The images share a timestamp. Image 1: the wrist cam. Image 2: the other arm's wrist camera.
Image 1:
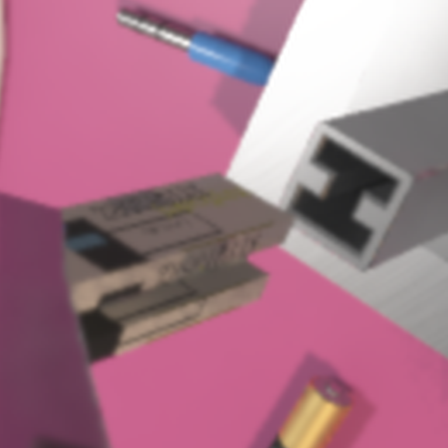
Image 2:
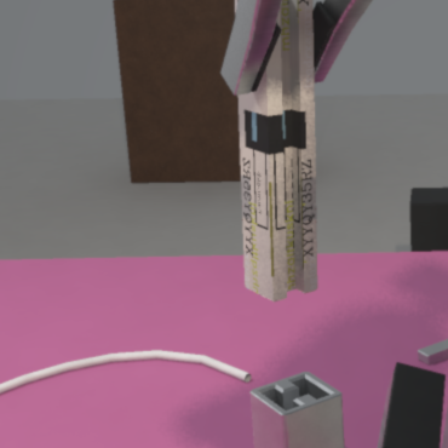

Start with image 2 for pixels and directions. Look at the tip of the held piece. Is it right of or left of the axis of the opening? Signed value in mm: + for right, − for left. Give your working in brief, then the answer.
Tip at (281, 290), opening at (295, 391)
Gap along the axis ≈ 35.4 mm
Pushed straight in, it lands at (287, 392)
Its miss has a component of 8.2 px left
Scale that way ≈ 3.15 px/mm
Offset = 8.2 / 3.15 = 2.6 mm
Answer: -2.6
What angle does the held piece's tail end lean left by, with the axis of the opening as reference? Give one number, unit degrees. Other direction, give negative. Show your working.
Tip at (281, 290)
50 mm back along its center line: (277, 134)
If it were straight, that would be at (271, 135)
The difference has a component of 5.5 px right
At about 3.38 px/mm, that's 5.5 / 3.38 = 1.6 mm
Its tail end leans asin(1.6 / 50) = 2° that way, so its tip points left
Answer: -2
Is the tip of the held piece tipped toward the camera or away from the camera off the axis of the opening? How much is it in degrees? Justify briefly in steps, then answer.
Tip at (281, 290)
50 mm back along its center line: (277, 134)
If it were straight, that would be at (271, 135)
The difference has a component of 0.6 px away from the camera
At about 0.74 px/mm, that's 0.6 / 0.74 = 0.8 mm
Its tail end leans asin(0.8 / 50) = 1° that way, so its tip points toward the camera
Answer: Toward, 1°
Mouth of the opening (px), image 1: (341, 196)
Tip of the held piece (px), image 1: (241, 234)
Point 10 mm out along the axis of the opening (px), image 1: (318, 204)
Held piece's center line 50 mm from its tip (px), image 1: (76, 285)
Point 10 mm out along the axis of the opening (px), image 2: (294, 363)
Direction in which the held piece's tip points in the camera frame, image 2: [-0.02, 0.97, 0.24]
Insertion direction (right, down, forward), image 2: [0.01, 0.96, 0.27]
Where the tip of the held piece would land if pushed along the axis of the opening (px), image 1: (331, 202)
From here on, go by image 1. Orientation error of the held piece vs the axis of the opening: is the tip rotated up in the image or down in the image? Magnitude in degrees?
Down, 1°
